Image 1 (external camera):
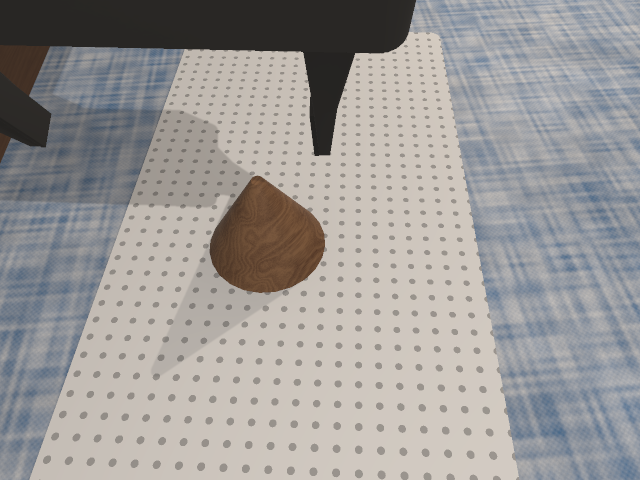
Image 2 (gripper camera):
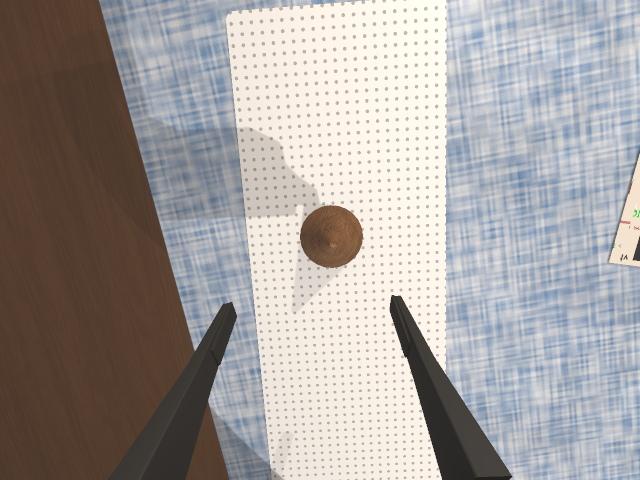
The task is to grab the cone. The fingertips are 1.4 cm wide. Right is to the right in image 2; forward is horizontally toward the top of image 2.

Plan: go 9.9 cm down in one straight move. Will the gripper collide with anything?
No.
